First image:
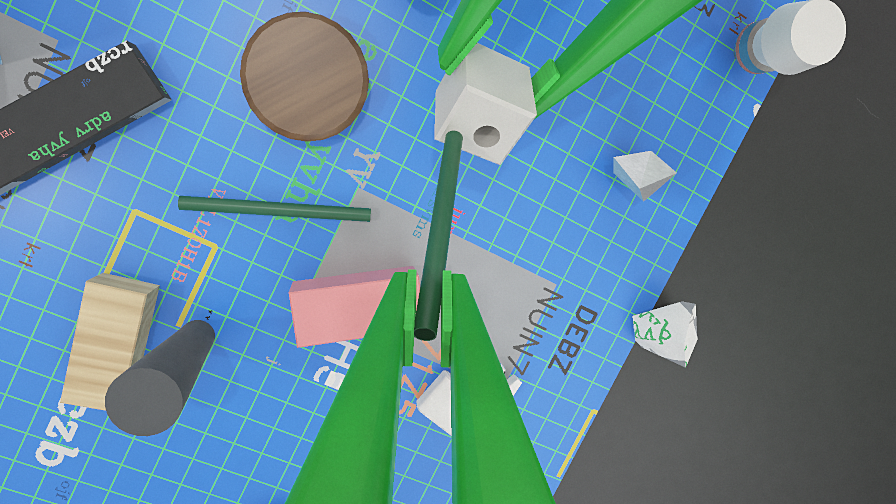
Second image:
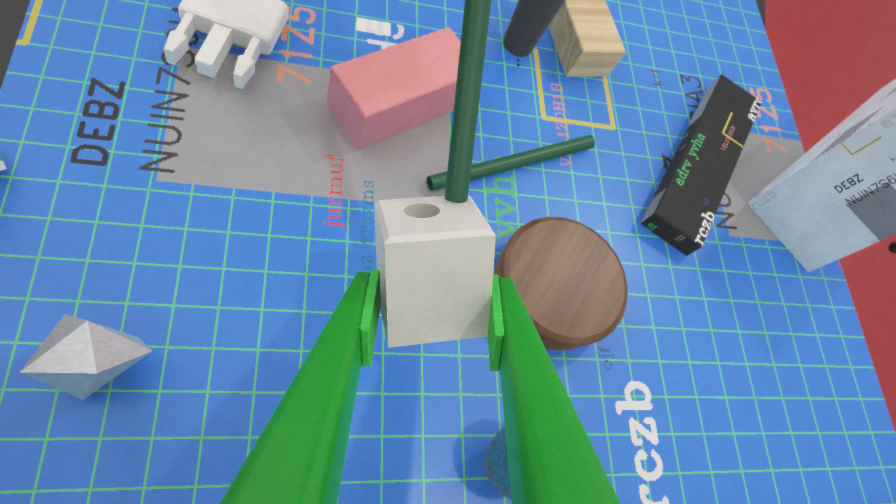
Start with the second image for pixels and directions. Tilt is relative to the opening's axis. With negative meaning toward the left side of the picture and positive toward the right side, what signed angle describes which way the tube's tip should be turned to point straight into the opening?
+5°
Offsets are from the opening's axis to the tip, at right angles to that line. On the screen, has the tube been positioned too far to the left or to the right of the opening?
It has been positioned too far to the right.
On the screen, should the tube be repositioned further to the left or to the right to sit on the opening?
It should be repositioned further to the left.
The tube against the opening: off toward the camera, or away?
away
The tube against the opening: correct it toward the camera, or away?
toward the camera
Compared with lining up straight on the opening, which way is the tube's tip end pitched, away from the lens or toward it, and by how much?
Toward the lens, 3°
